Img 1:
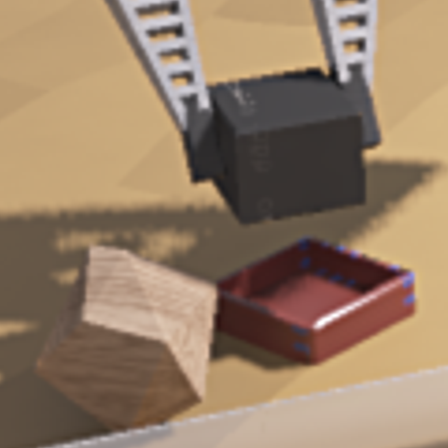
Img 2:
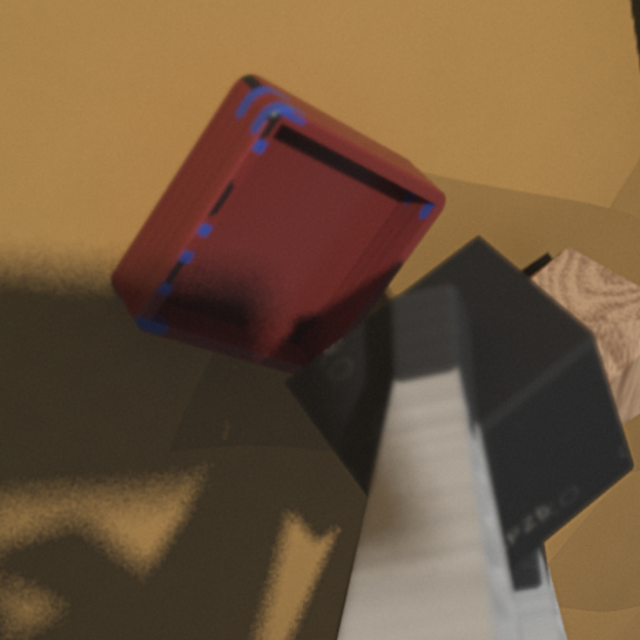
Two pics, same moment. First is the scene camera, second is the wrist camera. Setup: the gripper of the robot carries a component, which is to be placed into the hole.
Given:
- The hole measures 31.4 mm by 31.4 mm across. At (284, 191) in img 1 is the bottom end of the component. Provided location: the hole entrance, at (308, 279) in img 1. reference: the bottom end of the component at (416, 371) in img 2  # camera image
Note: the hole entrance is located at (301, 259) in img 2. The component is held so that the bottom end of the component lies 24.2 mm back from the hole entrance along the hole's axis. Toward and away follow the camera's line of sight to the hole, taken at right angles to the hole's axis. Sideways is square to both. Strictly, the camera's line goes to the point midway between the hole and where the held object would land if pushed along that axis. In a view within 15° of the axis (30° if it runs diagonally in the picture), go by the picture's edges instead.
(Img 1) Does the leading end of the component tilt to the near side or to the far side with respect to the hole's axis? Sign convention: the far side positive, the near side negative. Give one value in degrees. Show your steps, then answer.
If it were straight, the component would be seen about 66° from end-on
It's seen about 65° from end-on
Its rear end leans 66 - 65 = 1° to the near side, so its leading end points to the far side
Final answer: 1

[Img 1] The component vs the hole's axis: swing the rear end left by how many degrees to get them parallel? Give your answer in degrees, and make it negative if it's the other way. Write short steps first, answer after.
Leading end at (284, 191)
20 mm back along its center line: (279, 109)
If it were straight, that would be at (276, 109)
The difference has a component of 3.0 px right
At about 4.51 px/mm, that's 3.0 / 4.51 = 0.7 mm
Its rear end leans asin(0.7 / 20) = 2° that way, so its leading end points left
Final answer: 2

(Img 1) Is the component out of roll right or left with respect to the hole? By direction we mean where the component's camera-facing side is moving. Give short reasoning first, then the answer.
Across its leading end, its midline runs from (226, 201) to (342, 181)
Matched to the hole, that would run from (240, 211) to (326, 171)
So it's rolled about 27° left
Final answer: left

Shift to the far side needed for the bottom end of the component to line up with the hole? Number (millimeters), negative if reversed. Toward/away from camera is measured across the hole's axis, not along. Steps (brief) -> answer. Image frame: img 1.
Img 1: leading end at (284, 191), hole at (308, 279)
Img 2: leading end at (416, 371), hole at (301, 259)
Let g be the gap along the axis, d the offset away from img 1's camera, and s the offset to the right in img 1
s ≈ -3.6 mm
In img 1 it looks 20.3 mm out along the axis: 0.9 g + 0.43 d = 20.3
In img 2 it looks 2.0 mm across the axis (right is positive): -0.93 d + 0.37 s = 2.0
Solving: g = 24.3 mm, d = -3.6 mm
Final answer: 3.6

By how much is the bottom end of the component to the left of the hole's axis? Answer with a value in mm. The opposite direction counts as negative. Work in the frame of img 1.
3.6
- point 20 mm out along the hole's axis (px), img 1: (301, 200)
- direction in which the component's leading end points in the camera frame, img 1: [0.09, 0.92, 0.39]
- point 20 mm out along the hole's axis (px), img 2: (373, 344)
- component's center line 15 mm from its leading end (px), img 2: (484, 443)
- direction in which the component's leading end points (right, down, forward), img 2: [-0.55, -0.56, 0.62]
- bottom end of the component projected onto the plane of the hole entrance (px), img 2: (327, 268)
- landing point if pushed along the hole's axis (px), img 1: (293, 287)
